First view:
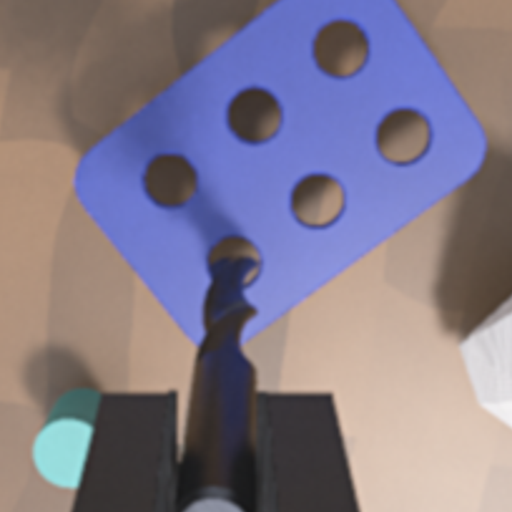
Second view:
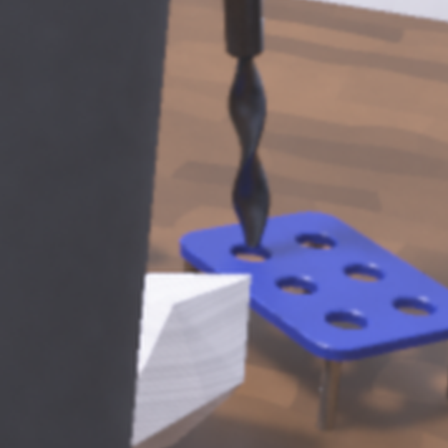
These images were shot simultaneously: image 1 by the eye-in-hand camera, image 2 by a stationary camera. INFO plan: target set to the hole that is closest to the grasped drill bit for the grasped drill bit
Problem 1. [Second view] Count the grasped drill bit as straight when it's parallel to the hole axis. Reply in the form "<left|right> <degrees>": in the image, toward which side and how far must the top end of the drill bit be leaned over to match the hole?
right 7

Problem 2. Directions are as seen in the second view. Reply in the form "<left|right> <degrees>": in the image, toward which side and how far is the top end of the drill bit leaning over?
left 7

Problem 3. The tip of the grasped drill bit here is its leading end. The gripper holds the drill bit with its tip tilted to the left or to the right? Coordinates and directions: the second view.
The tip is tilted to the right.
